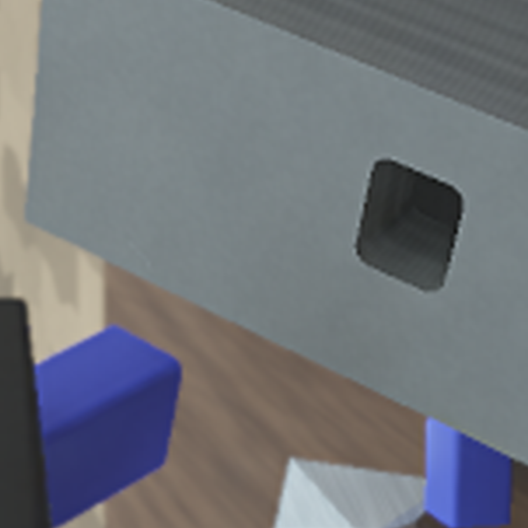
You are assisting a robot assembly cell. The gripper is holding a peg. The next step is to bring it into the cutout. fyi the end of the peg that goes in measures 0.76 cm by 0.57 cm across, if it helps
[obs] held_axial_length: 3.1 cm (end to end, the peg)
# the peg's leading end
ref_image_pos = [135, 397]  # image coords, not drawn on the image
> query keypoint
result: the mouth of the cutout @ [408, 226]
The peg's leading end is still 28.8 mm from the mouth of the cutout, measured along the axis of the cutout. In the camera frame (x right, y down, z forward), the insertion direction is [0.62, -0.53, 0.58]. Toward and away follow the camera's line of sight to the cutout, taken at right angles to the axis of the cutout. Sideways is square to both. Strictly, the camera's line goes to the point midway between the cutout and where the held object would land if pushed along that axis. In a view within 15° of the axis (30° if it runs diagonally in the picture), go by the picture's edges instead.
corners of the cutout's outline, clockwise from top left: [375, 152], [467, 192], [440, 299], [352, 258]
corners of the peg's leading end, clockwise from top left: [107, 320], [184, 362], [163, 472], [89, 429]
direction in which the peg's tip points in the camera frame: [0.68, -0.37, 0.63]
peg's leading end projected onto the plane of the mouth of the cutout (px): [379, 178]
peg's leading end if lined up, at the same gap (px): [169, 450]
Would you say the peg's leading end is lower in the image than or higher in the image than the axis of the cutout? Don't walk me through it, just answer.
higher
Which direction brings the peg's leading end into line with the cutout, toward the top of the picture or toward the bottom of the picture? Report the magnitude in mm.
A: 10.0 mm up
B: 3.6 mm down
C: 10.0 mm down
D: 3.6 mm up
B
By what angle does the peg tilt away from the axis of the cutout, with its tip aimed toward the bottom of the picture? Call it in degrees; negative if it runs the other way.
+9
